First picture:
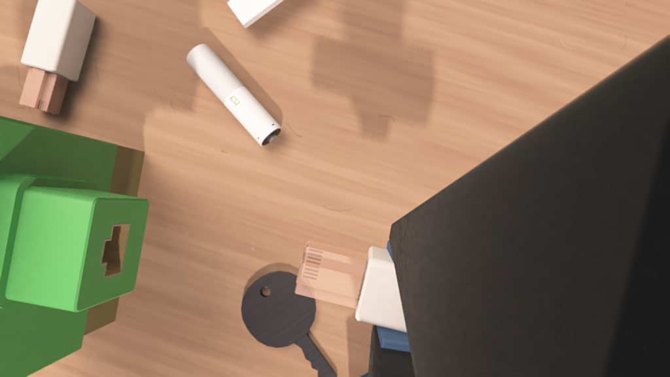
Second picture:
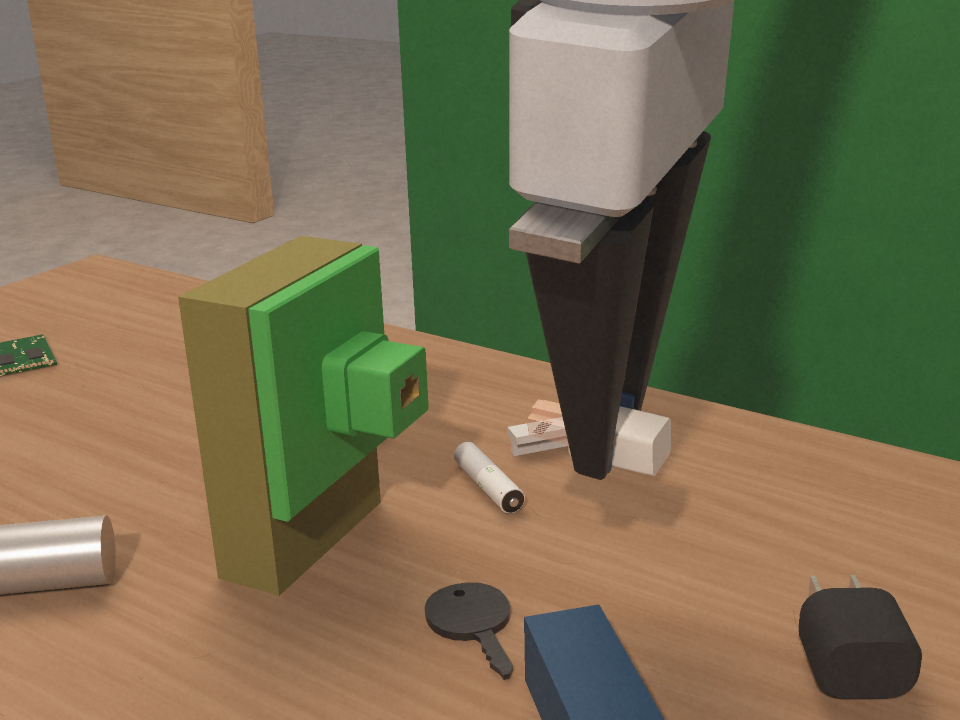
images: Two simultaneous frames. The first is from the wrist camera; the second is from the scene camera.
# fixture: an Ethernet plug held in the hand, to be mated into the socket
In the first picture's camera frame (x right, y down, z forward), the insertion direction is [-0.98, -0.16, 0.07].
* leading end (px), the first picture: (301, 265)
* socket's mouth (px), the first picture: (117, 249)
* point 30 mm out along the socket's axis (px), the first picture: (237, 271)
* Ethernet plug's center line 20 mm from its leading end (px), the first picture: (383, 285)
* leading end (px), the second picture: (535, 417)
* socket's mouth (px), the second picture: (409, 392)
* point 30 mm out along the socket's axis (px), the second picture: (490, 407)
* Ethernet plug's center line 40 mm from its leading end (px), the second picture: (650, 444)
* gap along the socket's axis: 44.7 mm
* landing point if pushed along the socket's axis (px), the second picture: (415, 394)
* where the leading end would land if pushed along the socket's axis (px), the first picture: (125, 234)

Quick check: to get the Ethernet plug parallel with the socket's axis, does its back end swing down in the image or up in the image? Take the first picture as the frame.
up

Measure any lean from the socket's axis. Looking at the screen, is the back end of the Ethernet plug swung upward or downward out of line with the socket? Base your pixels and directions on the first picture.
downward

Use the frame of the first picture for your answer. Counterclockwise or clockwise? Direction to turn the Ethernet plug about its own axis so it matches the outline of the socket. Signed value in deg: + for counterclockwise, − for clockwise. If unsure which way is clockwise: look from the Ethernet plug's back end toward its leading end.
-8

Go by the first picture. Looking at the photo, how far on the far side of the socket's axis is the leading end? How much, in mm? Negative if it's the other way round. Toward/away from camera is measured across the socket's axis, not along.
1.7

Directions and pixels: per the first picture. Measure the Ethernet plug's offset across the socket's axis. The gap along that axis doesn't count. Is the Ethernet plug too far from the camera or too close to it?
Too far from the camera, by 1.7 mm.

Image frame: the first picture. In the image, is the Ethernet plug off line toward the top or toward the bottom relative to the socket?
Toward the top

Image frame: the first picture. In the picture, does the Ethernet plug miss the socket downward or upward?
It misses upward in the picture.

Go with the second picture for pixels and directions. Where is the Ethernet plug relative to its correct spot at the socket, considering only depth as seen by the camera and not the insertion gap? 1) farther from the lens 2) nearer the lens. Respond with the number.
1

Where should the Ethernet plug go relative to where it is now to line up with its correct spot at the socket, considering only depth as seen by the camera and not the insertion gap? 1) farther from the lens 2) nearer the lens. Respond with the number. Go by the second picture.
2

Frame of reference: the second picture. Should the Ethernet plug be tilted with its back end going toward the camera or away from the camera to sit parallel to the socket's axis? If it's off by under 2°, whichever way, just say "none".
away

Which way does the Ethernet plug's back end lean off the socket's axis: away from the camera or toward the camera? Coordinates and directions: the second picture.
toward
